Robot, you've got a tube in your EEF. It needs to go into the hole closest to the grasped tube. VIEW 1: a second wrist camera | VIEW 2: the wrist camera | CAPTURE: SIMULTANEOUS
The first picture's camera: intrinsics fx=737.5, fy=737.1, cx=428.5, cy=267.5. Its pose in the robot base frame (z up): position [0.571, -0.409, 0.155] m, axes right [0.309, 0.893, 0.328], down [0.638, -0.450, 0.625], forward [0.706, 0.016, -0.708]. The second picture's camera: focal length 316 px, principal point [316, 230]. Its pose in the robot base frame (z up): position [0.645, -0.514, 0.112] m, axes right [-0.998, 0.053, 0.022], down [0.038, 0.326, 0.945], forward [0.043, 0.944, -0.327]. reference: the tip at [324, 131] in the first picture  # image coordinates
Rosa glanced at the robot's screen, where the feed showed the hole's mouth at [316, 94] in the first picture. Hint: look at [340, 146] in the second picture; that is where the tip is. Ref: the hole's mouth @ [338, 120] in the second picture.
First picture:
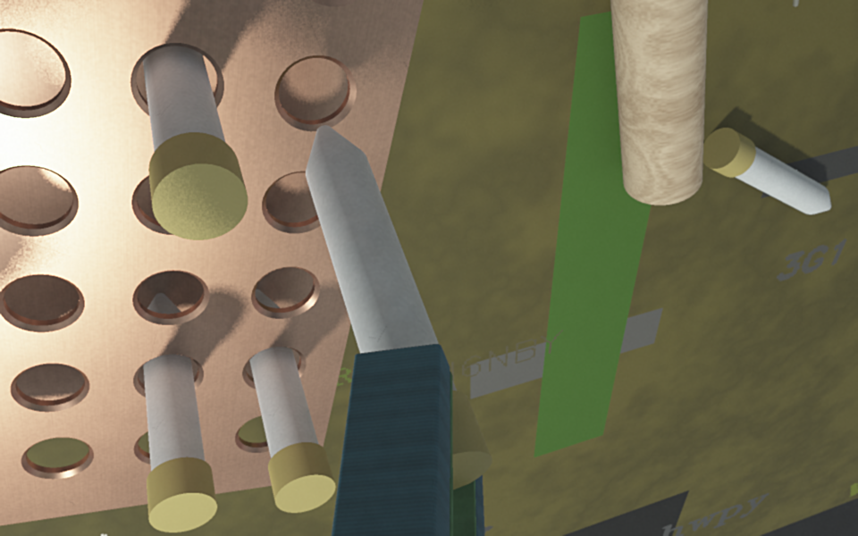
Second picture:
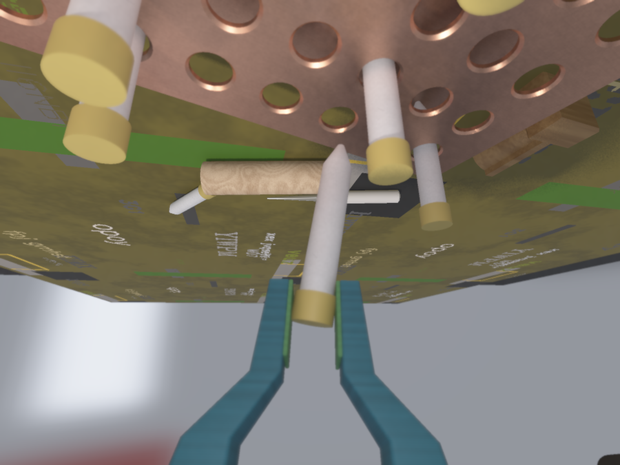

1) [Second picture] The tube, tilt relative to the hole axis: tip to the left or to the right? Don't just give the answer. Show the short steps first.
Tip at [340, 146]
50 mm back along its center line: [319, 276]
If it were straight, that would be at [348, 280]
The difference has a component of 28.2 px to the left
At about 3.17 px/mm, that's 28.2 / 3.17 = 8.9 mm
Its tail end leans asin(8.9 / 50) = 10° that way, so its tip points to the right
So: right
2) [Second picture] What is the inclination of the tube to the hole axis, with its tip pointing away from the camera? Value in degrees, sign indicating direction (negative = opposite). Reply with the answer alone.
5
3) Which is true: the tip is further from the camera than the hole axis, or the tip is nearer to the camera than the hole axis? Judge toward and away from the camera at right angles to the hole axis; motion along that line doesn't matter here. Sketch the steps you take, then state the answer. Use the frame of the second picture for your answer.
The second picture: tip at [340, 146], hole at [338, 120]
The first picture: tip at [324, 131], hole at [316, 94]
Let g be the gap along the axis, d the offset away from the second picture's camera, and s the offset to the right in the second picture
s ≈ 0.4 mm
In the second picture it looks 9.2 mm out along the axis: 0.79 g + 0.62 d = 9.2
In the first picture it looks -1.5 mm across the axis (right is positive): 1.0 d - 0.08 s = -1.5
Solving: g = 12.8 mm, d = -1.5 mm
So: nearer
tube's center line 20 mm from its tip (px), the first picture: [353, 215]
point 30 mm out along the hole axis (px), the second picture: [342, 189]
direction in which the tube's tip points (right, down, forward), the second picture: [0.16, -0.91, 0.39]
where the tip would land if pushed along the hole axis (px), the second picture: [339, 117]
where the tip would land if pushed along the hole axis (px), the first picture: [308, 96]
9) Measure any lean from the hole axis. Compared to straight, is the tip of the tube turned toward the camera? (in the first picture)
Yes
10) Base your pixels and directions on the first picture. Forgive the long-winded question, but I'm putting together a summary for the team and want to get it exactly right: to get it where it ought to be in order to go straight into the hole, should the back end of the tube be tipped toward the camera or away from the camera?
Toward
